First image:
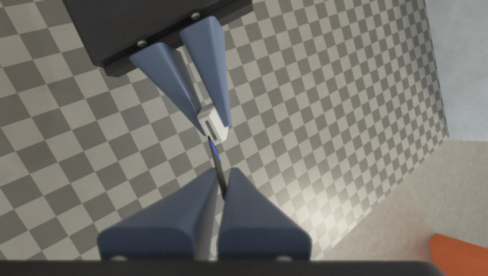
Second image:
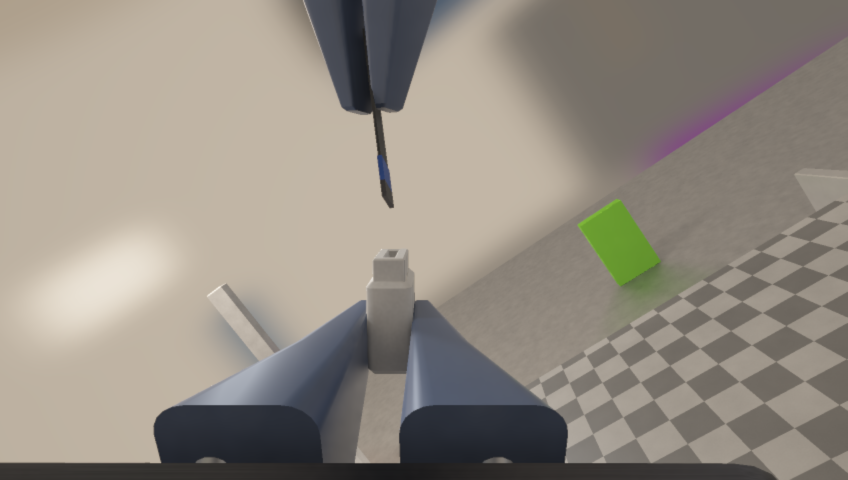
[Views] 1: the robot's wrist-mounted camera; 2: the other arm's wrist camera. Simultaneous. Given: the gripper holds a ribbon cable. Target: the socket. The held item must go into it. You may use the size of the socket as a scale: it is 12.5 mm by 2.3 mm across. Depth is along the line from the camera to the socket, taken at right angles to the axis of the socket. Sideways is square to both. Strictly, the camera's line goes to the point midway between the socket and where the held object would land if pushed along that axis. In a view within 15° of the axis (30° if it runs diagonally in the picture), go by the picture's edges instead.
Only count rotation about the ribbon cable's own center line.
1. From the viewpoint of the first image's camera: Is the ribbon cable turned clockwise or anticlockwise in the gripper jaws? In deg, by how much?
19° anticlockwise

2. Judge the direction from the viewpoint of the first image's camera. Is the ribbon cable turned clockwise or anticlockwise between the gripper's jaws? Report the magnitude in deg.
19° anticlockwise

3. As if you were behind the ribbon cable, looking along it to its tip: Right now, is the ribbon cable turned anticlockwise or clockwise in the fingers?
anticlockwise

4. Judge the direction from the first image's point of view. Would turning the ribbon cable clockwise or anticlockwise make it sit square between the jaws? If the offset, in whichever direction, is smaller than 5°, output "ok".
clockwise
